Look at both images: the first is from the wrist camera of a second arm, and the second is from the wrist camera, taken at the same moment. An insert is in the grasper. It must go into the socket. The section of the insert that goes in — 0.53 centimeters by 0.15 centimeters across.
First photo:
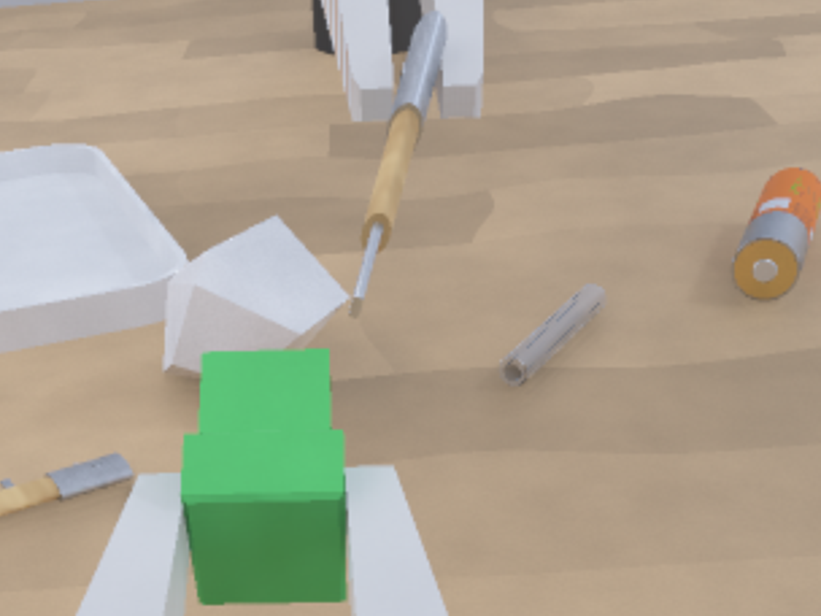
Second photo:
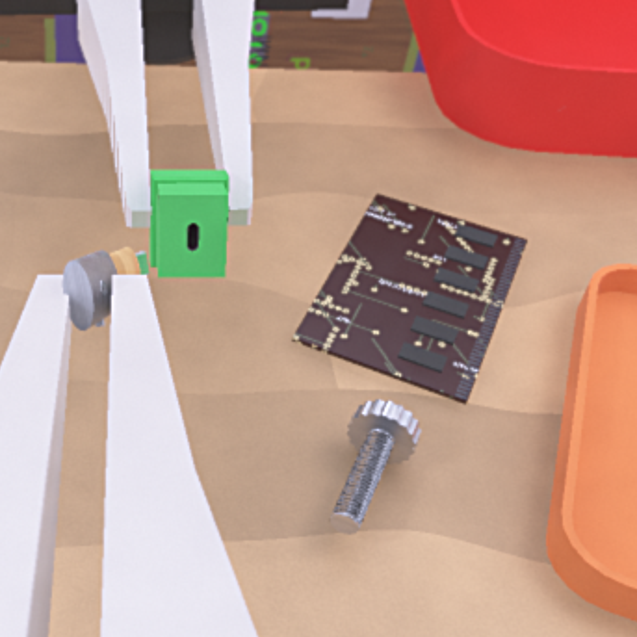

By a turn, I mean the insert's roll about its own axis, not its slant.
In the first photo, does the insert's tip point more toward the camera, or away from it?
toward
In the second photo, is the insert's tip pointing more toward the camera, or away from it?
away
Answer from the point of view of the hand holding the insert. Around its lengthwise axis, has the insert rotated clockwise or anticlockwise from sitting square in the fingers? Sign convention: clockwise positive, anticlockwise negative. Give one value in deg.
-10
